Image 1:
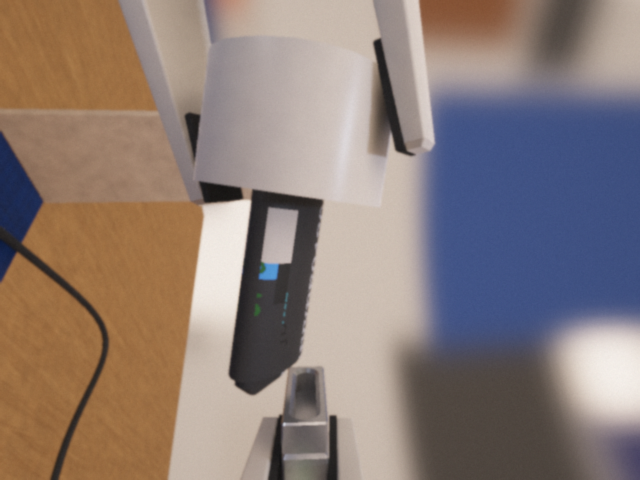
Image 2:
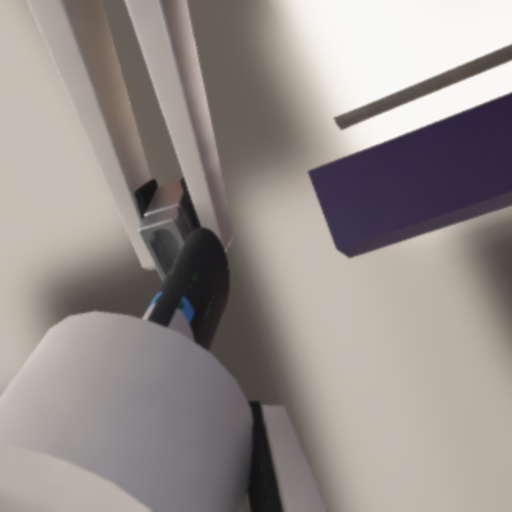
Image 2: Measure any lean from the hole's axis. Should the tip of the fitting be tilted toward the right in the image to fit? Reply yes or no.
no

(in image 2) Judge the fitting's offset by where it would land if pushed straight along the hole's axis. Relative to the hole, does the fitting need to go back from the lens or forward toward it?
Back from the lens, 8.3 mm.

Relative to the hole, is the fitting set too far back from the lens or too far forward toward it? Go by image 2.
Too far forward toward the lens, 8.3 mm.

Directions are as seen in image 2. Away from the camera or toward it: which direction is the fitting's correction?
Away from the camera.

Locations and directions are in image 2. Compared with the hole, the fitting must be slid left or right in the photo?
Left

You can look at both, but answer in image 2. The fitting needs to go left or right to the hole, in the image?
Left

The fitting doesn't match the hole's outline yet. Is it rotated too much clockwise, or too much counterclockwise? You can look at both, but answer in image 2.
It's rotated too much clockwise.

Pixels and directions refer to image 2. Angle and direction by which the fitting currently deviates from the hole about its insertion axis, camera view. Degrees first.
25° clockwise

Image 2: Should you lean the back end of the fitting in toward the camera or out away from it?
toward

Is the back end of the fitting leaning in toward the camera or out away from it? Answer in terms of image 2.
away
